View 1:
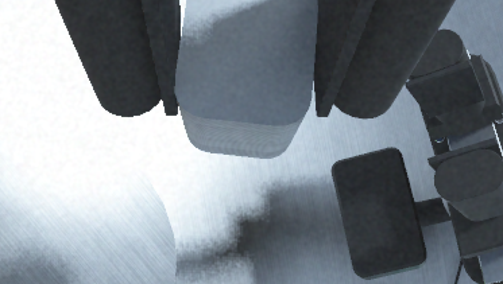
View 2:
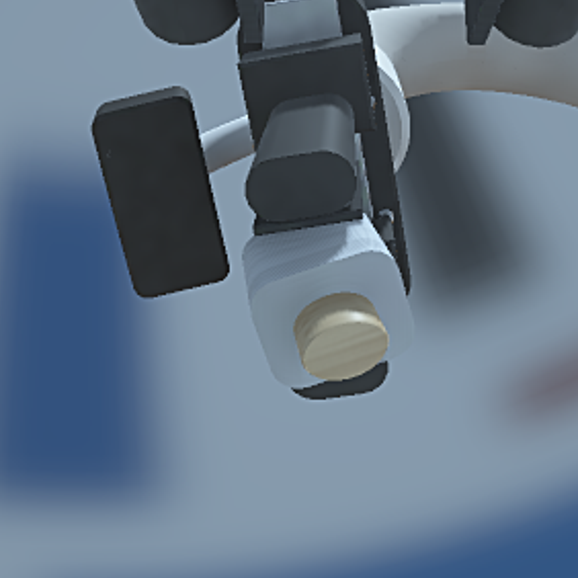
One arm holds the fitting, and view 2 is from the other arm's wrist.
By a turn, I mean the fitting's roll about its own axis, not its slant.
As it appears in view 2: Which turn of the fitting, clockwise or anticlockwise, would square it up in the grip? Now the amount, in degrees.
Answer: Clockwise, 6 deg

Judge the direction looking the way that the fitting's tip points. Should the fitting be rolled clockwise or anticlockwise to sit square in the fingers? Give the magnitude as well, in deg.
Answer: Anticlockwise, 6 deg

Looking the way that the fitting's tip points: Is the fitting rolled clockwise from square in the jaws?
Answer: Yes

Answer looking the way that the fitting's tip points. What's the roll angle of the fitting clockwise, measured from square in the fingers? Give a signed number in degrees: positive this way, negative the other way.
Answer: +6
